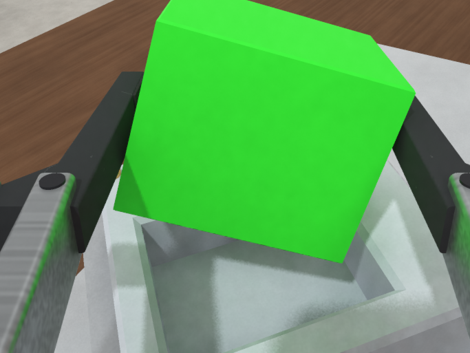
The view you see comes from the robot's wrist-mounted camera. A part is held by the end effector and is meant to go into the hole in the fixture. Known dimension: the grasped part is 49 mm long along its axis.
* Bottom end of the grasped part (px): (232, 188)
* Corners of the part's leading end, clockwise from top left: (148, 130), (317, 173), (338, 263), (115, 210)
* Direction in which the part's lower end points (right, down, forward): [-0.28, 0.90, 0.34]
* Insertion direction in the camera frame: [0.05, 0.82, 0.57]
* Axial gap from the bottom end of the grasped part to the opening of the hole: 16.4 mm
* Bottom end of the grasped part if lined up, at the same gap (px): (255, 211)
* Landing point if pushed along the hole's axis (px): (236, 227)
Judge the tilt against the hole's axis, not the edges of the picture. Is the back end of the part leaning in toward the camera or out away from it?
away
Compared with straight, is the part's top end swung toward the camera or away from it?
The top end is swung away from the camera.
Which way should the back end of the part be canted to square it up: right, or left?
It should be canted left.
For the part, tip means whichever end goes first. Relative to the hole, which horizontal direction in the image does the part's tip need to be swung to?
Right
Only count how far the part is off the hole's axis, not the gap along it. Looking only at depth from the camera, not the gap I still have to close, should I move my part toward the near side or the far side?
Toward the near side.
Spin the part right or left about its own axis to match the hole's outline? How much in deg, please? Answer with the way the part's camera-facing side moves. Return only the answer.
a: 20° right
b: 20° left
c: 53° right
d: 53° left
a
